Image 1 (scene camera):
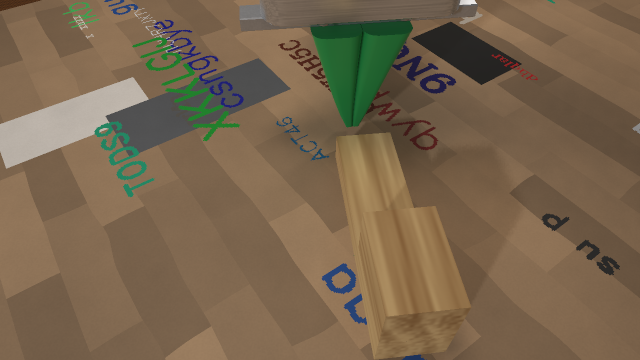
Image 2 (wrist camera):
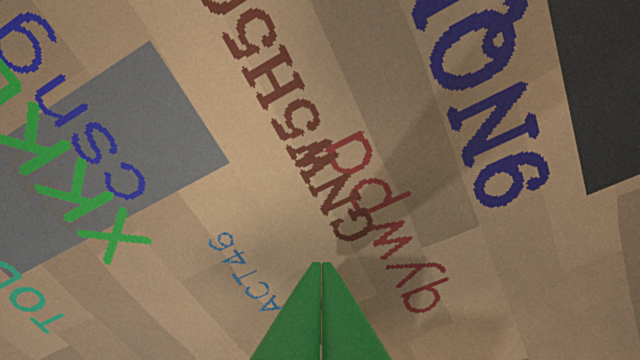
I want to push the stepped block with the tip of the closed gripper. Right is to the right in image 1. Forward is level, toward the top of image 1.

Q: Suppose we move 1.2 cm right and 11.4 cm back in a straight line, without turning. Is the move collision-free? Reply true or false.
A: false
